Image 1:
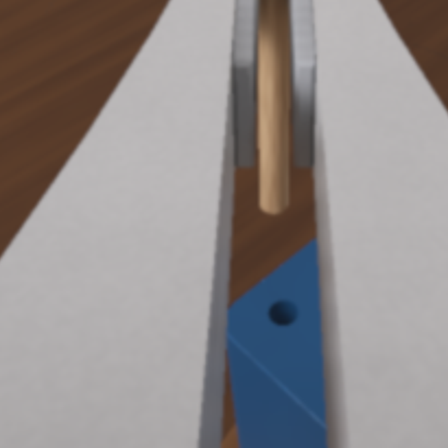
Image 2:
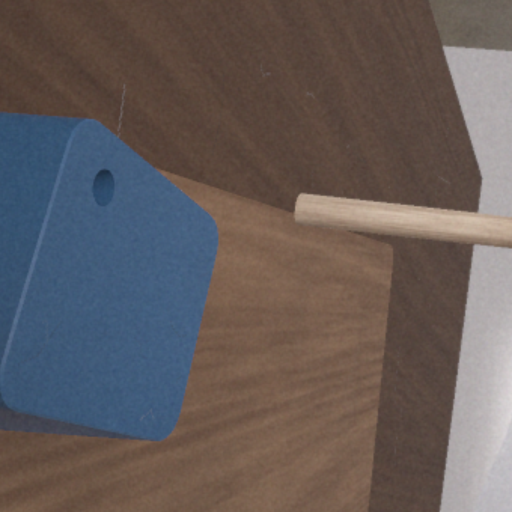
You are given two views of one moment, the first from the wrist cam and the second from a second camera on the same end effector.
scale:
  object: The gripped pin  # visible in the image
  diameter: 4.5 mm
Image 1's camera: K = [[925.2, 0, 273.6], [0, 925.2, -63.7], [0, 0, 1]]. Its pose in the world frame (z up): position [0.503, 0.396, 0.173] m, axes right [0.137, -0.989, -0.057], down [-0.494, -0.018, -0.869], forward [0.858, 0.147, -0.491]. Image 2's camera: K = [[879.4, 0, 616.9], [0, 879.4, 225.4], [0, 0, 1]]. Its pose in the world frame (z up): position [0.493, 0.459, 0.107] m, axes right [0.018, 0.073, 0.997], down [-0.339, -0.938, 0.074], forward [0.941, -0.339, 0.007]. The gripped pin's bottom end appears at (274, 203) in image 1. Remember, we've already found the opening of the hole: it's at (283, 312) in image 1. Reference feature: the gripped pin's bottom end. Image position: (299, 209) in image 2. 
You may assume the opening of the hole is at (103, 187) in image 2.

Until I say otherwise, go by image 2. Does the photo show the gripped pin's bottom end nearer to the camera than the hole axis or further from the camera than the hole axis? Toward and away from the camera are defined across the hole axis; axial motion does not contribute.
nearer
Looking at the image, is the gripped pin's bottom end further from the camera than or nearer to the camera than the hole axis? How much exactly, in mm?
nearer, 1.8 mm
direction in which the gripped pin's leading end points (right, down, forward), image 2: [-0.99, -0.11, -0.06]
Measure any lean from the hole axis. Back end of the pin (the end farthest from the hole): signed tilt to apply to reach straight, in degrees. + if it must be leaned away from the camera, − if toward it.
-3°
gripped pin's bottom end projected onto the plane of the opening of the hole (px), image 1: (283, 322)
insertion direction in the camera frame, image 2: [-1.00, -0.07, -0.01]
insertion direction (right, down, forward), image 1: [0.06, 0.87, 0.49]
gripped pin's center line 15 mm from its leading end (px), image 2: (407, 221)
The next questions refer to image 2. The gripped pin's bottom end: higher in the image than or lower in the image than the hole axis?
lower
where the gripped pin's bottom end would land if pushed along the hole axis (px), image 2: (96, 193)
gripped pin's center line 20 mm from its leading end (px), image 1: (274, 102)
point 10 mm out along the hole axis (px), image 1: (280, 273)
